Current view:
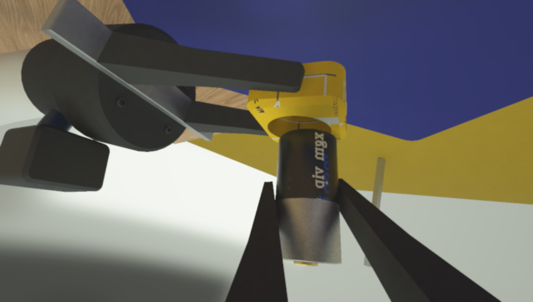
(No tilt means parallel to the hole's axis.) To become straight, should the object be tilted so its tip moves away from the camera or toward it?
It should be tilted so its tip moves toward the camera.
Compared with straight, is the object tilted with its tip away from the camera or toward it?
It's tilted with its tip away from the camera.
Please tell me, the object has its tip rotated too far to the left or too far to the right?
Too far to the left.
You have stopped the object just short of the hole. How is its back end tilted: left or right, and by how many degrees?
Right, 3°
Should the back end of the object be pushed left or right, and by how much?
Left, 3°
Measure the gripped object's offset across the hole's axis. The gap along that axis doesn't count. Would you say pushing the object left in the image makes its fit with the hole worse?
No
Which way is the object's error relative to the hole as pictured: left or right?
Right
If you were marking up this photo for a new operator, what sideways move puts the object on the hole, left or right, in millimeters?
Left, 4 mm
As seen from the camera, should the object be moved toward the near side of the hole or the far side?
near
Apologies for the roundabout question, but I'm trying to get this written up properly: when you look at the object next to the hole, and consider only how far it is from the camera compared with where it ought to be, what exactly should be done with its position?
Move it closer to the camera
